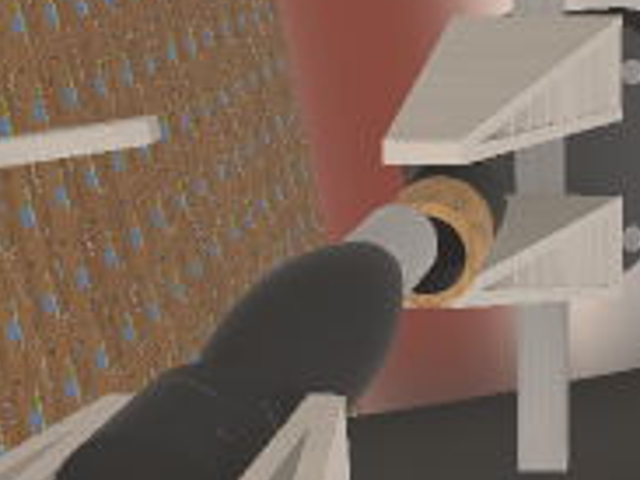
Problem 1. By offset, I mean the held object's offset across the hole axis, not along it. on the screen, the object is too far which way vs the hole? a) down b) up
b

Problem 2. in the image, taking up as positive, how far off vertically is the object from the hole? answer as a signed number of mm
+4.9 mm

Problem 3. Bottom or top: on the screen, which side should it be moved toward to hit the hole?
bottom

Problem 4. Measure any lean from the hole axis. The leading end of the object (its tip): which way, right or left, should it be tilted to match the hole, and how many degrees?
Left, 4°

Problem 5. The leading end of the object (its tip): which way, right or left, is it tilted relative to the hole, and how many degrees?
Right, 4°

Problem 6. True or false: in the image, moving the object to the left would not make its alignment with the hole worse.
False

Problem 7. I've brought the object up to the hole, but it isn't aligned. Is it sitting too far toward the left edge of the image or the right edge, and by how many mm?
The left edge, 0.7 mm
